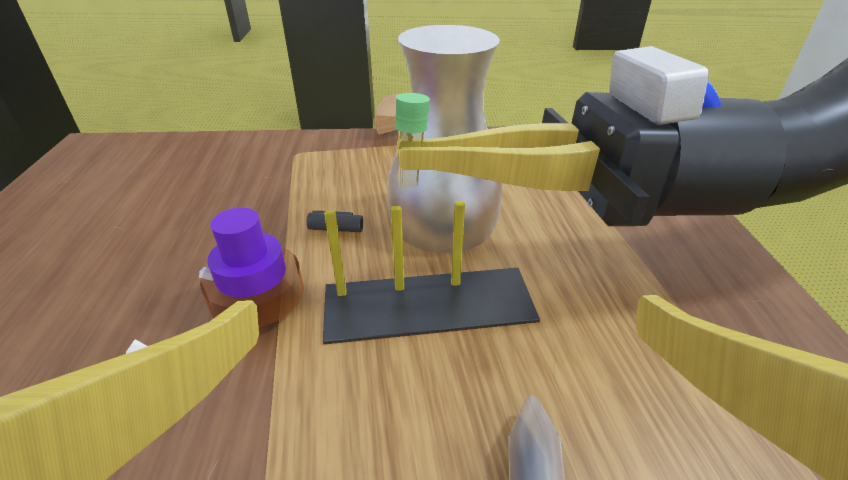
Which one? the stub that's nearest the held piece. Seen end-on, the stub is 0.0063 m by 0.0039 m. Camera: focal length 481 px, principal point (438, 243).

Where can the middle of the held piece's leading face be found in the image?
(407, 183)

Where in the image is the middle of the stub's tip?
(395, 206)

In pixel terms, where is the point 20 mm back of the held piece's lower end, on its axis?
(409, 151)

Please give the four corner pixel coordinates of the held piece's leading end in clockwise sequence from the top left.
(398, 180), (416, 180), (417, 187), (399, 187)

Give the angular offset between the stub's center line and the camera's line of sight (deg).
56

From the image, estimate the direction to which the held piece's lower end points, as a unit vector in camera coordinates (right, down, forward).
[-0.09, 0.80, 0.59]

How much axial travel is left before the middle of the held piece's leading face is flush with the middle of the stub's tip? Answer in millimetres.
15.1 mm

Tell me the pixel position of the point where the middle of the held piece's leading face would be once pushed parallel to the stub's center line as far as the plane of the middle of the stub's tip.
(408, 206)

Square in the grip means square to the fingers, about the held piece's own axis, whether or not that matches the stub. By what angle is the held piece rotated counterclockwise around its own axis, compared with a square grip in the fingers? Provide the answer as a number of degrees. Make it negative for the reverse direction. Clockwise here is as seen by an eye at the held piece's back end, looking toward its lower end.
1

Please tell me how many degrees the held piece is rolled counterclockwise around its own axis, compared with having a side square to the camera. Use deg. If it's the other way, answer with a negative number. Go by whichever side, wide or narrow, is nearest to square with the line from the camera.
8

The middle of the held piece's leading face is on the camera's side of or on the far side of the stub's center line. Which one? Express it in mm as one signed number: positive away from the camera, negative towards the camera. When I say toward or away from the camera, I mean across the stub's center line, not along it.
0.4

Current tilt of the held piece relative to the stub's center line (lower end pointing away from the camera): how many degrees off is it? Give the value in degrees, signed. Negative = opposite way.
-2

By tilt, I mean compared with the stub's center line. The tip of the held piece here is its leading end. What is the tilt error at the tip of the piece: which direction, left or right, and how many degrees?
Left, 4°

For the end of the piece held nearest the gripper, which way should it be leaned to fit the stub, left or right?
left

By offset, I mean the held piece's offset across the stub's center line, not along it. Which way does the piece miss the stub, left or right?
right

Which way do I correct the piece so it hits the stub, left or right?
left

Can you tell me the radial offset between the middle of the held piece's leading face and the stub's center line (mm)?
7.4
